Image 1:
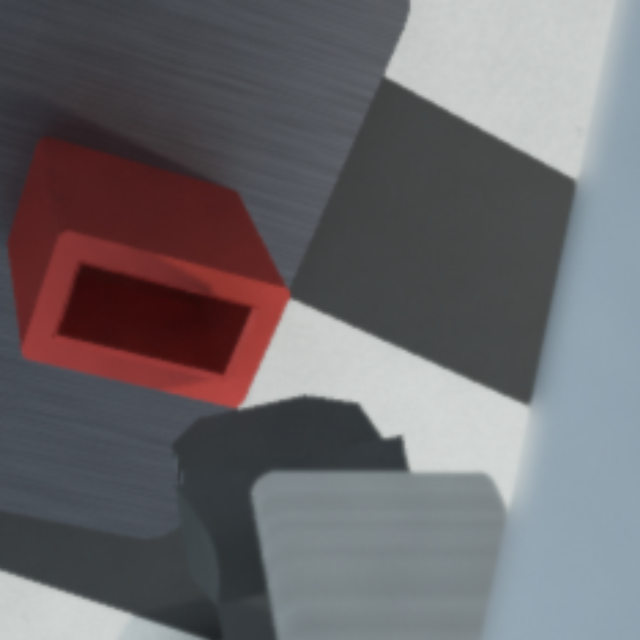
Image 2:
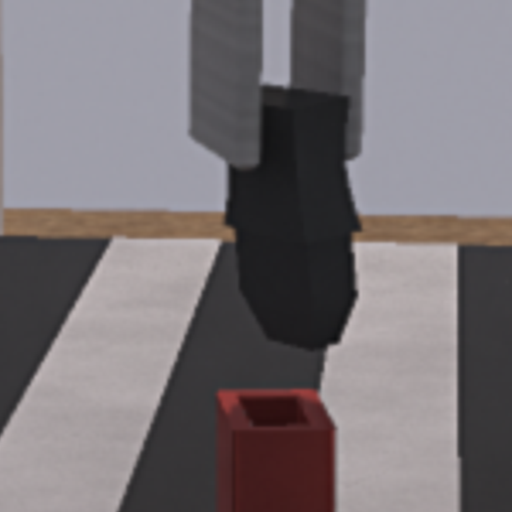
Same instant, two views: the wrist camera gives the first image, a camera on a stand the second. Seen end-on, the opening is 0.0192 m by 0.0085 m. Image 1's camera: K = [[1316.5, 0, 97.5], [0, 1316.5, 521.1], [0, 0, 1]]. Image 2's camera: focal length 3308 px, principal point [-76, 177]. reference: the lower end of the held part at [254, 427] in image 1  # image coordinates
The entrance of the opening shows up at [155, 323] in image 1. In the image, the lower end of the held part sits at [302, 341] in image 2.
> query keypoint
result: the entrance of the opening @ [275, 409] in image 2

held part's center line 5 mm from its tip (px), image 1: [264, 448]
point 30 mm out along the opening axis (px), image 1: [206, 483]
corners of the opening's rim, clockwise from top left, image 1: [81, 265], [254, 310], [225, 378], [57, 337]
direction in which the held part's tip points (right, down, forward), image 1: [-0.12, -0.49, 0.86]
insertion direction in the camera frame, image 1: [-0.11, -0.58, 0.80]
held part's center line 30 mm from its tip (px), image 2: [284, 146]
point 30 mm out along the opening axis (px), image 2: [277, 208]
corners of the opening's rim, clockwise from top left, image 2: [240, 395], [296, 394], [312, 424], [253, 425]
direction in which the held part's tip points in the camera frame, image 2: [0.11, 0.98, 0.19]
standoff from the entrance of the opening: 7.6 mm
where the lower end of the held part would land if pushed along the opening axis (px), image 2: [302, 391]
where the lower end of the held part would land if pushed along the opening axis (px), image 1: [239, 390]
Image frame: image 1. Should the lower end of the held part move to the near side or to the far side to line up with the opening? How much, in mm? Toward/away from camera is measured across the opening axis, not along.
near side, 11.5 mm
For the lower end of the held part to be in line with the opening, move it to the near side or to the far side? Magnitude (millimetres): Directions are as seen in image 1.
near side, 11.5 mm
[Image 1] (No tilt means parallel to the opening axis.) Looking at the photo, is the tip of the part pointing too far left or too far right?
It's pointing too far left.
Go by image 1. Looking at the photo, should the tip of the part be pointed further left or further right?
It should be pointed further right.
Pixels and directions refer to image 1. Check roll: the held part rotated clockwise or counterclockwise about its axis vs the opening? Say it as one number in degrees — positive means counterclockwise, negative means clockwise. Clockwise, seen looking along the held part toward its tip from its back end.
28
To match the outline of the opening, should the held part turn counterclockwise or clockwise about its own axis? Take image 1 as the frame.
clockwise
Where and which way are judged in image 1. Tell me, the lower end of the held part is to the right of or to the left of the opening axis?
right
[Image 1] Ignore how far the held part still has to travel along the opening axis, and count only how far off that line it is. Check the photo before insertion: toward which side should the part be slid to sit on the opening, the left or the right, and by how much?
The left, 6.0 mm
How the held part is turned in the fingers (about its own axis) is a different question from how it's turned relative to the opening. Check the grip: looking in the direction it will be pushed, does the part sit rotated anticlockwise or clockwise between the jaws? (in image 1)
It sits rotated anticlockwise between the jaws.
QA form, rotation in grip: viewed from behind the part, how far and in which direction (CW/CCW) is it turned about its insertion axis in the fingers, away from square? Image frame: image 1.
10° CCW
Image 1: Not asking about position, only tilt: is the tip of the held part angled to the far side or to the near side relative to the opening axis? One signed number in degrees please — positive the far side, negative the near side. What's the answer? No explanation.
6
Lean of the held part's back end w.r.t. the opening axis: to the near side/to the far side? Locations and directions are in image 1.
near side
